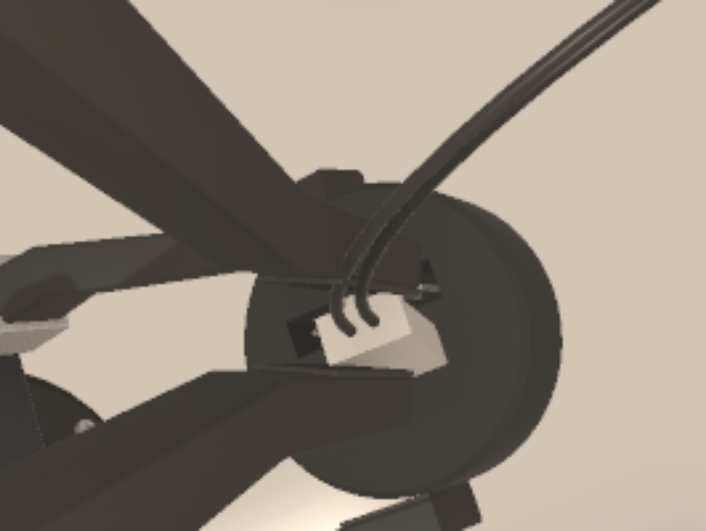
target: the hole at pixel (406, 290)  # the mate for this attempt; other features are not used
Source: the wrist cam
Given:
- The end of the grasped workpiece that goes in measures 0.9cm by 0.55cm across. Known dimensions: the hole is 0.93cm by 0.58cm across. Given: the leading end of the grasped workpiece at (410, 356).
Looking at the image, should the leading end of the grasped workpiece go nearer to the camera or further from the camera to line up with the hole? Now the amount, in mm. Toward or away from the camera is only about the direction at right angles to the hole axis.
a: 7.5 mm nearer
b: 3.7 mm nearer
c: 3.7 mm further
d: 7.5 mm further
c
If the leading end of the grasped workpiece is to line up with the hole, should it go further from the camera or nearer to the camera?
Further
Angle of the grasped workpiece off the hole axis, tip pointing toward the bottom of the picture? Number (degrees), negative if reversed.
11
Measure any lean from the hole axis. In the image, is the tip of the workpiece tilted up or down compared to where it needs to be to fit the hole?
down
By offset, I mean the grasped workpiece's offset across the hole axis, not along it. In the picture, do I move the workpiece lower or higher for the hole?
Move it higher in the picture.
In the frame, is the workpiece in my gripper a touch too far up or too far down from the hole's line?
down
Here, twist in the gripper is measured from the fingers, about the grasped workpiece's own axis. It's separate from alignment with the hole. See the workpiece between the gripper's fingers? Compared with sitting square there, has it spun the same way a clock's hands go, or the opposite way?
It has spun the opposite way to a clock's hands, by 25°.
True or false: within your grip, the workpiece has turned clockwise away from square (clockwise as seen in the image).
False
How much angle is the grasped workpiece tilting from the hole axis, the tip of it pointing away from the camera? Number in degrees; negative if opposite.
7
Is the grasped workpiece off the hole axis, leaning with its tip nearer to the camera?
No
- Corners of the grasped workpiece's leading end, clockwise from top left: (373, 350), (435, 325), (448, 364), (385, 388)
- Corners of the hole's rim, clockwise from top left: (372, 283), (428, 258), (442, 297), (385, 321)
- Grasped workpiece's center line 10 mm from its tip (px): (387, 342)
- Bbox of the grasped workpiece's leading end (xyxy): [373, 325, 448, 388]
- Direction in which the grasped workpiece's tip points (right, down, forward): [0.33, 0.23, 0.91]
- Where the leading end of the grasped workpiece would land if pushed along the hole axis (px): (428, 356)
